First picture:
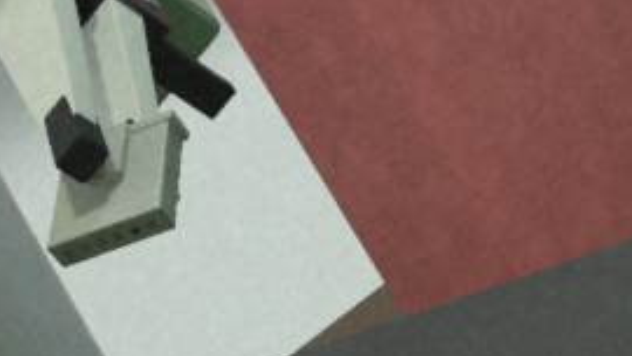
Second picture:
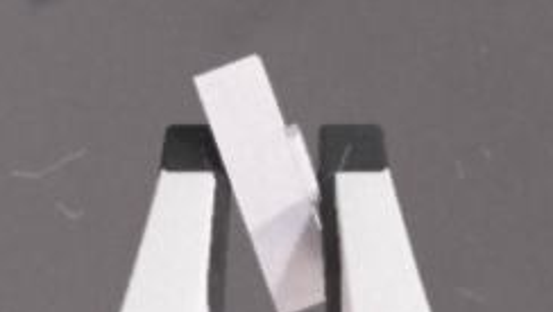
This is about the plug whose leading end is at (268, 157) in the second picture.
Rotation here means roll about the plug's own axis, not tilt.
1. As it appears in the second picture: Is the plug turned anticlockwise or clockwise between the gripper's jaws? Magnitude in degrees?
20° anticlockwise

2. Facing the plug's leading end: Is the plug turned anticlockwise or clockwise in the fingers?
Clockwise

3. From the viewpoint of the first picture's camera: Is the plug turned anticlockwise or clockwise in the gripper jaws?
Clockwise

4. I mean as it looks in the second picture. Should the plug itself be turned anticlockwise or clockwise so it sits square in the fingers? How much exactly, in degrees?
20° clockwise
